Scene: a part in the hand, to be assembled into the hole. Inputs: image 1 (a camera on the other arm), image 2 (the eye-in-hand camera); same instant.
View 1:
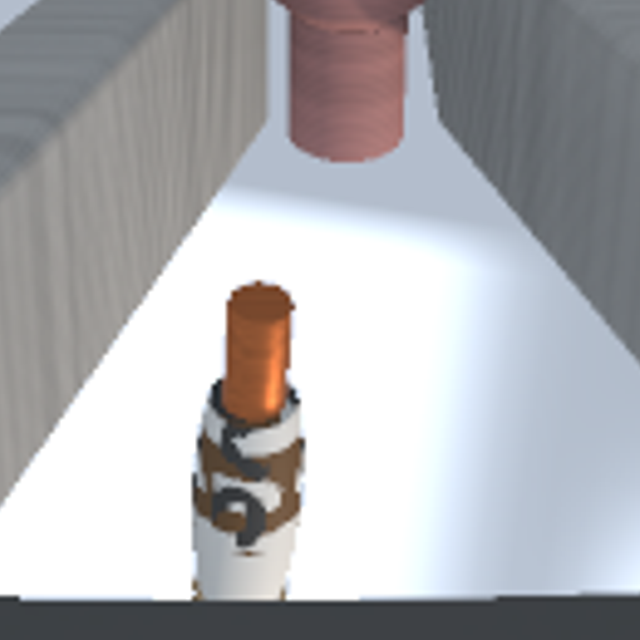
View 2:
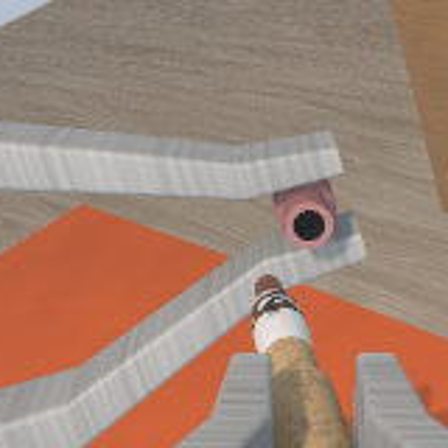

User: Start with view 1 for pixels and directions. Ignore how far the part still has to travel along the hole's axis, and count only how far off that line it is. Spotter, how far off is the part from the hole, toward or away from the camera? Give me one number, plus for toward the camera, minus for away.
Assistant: +9.4 mm

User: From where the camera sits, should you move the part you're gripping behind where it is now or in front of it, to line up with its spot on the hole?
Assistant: Behind

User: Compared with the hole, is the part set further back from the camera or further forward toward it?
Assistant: Further forward

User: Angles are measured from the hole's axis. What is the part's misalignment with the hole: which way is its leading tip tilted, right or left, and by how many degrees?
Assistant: Right, 3.2 degrees

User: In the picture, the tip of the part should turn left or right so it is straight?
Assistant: left

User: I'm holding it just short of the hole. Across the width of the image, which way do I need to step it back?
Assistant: To the right.

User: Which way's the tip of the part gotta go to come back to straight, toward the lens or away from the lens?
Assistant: Away

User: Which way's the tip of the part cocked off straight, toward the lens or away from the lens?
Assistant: Toward

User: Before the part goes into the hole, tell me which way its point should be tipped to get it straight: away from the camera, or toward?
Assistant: Away
